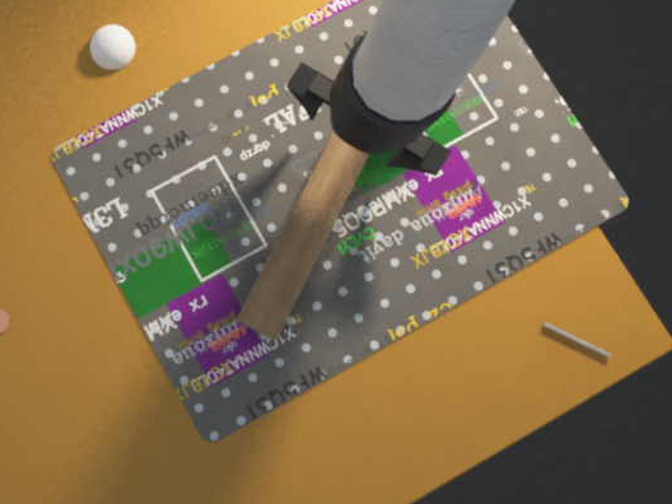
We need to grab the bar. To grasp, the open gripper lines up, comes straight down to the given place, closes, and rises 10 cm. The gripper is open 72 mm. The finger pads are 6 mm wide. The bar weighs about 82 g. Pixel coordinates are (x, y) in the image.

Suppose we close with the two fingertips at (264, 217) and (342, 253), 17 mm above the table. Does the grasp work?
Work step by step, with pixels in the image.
Way in: clear.
The fingers overlap it by 5 mm from their tips.
Width at the pads: 35 mm
Once gripped, the pads press on it head-on.
Weight: about 82 g
Center of mass: (303, 236), 1 mm horizontally from the middle of where it's gripped
The pads can hold that.
Answer: Yes.
